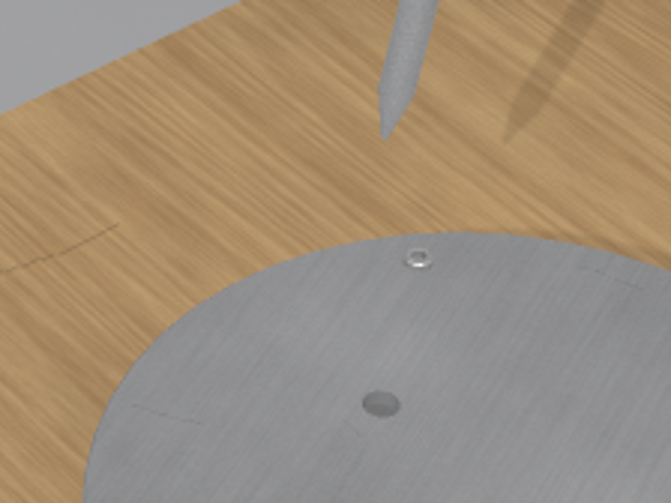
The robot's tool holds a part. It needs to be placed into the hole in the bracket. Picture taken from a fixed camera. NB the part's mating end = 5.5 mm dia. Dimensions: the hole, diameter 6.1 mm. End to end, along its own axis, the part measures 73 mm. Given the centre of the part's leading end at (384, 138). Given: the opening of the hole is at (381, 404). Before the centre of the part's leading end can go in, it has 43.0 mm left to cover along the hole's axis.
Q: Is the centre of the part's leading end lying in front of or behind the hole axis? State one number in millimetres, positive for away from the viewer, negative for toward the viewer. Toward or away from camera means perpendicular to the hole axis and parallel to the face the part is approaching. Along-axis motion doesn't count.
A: 11
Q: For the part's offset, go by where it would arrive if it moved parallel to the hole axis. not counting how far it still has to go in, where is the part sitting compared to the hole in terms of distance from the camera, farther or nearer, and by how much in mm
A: farther, 11 mm
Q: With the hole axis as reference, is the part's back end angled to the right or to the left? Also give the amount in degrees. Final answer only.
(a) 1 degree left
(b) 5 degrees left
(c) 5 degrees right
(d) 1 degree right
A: c
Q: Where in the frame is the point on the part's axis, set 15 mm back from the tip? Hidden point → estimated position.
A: (406, 50)
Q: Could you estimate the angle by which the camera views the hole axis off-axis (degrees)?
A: 46
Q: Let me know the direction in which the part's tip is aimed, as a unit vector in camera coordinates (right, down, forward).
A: [-0.10, 0.67, 0.74]
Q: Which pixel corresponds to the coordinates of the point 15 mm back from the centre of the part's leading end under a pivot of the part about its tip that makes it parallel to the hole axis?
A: (397, 54)
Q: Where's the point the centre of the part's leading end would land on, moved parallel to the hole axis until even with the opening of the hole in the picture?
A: (350, 350)
